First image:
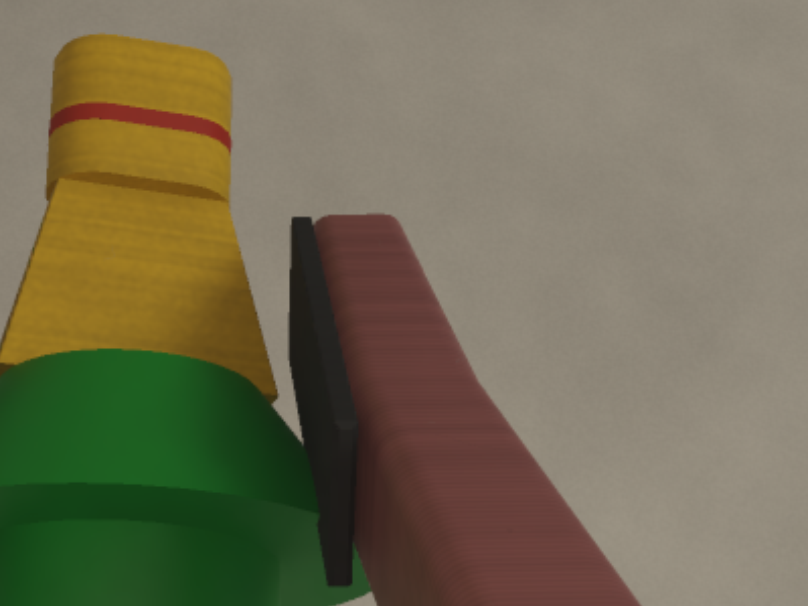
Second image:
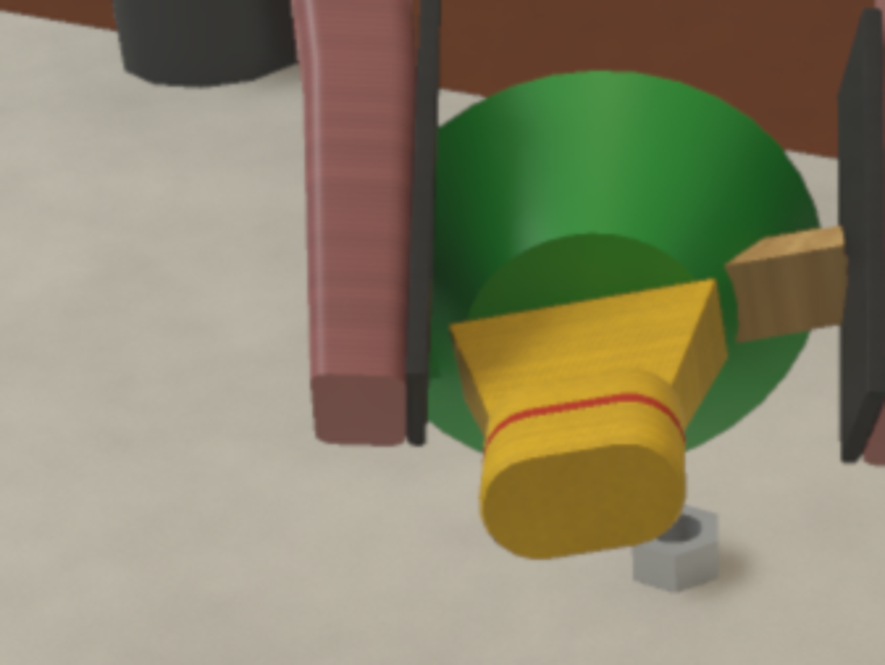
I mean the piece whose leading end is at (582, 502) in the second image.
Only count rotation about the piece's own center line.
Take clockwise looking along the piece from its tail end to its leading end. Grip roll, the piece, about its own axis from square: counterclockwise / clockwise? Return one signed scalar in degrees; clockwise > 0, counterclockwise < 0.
+14
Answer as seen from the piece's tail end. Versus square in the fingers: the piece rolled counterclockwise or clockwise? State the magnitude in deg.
Clockwise, 14 degrees
